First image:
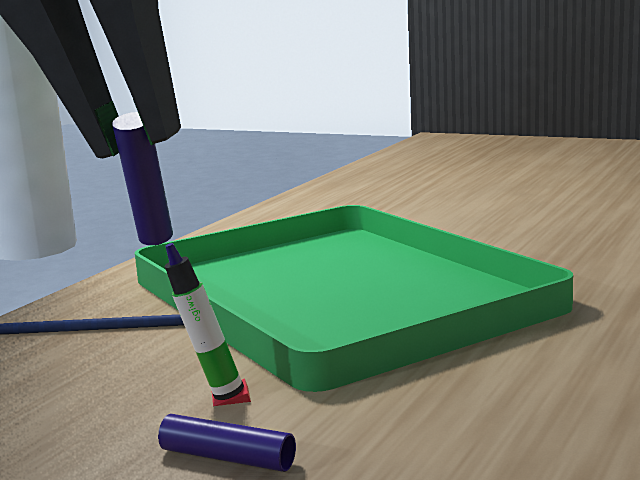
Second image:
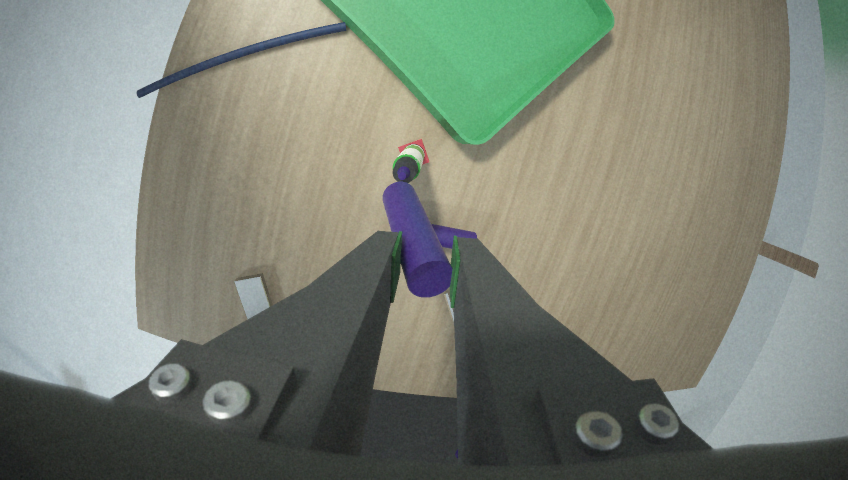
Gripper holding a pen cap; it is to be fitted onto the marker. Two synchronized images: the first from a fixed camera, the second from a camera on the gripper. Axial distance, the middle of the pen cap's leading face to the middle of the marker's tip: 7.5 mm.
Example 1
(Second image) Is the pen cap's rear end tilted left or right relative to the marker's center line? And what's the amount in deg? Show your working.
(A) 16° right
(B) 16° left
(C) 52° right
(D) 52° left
Leading end at [399, 196]
50 mm back along its center line: [426, 269]
If it were straight, that would be at [380, 238]
The difference has a component of 44.2 px right
At about 3.23 px/mm, that's 44.2 / 3.23 = 13.7 mm
Its rear end leans asin(13.7 / 50) = 16° that way, so its leading end points left
Answer: A
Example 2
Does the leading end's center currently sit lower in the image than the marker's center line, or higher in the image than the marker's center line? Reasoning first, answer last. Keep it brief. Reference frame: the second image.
Leading end at [399, 196], marker at [402, 176]
Gap along the axis ≈ 7.5 mm
Pushed straight on, it lands at [400, 192]
Its miss has a component of 16.5 px down in the image
Scale that way ≈ 2.13 px/mm
Offset = 16.5 / 2.13 = 7.7 mm
Answer: Lower
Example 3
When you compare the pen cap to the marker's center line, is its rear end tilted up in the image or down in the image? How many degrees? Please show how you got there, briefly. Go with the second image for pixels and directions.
Leading end at [399, 196]
50 mm back along its center line: [426, 269]
If it were straight, that would be at [380, 238]
The difference has a component of 34.0 px down in the image
At about 2.96 px/mm, that's 34.0 / 2.96 = 11.5 mm
Its rear end leans asin(11.5 / 50) = 13° that way, so its leading end points up in the image
Answer: Down, 13°
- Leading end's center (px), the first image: [155, 236]
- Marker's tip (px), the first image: [169, 244]
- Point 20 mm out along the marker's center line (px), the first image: [152, 203]
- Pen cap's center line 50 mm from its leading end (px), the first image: [133, 132]
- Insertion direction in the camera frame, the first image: [0.32, 0.90, 0.30]
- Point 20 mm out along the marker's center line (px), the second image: [396, 185]
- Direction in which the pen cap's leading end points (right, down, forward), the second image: [-0.24, -0.57, 0.79]
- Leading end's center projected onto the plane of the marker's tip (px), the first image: [162, 251]
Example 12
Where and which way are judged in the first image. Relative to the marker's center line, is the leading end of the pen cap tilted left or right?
Left
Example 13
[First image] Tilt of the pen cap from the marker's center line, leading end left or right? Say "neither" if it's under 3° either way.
Left
